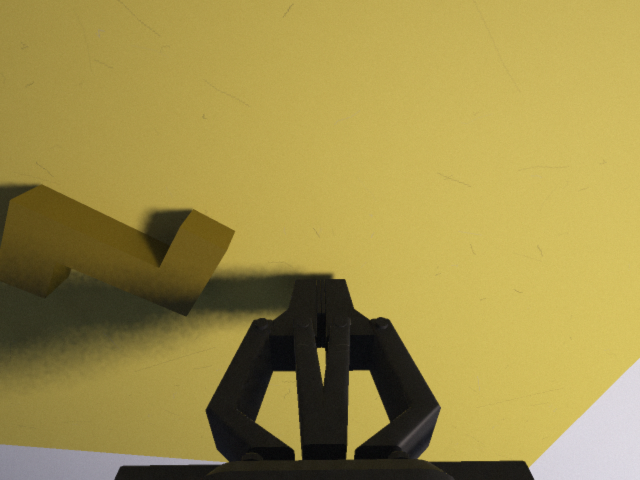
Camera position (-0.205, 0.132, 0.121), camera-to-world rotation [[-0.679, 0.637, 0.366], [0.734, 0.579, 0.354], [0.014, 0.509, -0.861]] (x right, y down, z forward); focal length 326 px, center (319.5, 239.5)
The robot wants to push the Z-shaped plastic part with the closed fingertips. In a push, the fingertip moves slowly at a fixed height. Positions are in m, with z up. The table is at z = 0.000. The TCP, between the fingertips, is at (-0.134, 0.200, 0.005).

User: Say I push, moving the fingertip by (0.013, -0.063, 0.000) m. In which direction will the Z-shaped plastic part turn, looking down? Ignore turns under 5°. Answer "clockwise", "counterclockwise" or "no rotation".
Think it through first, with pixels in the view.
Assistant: The push goes from (320, 296) to (184, 233).
In the view, it goes mostly left.
The center of mass is at (118, 254). Projected to the push's height, it's at (121, 250).
The push's line passes above the center of mass.
Pushing left, above the center of mass, turns it counterclockwise.
Answer: counterclockwise
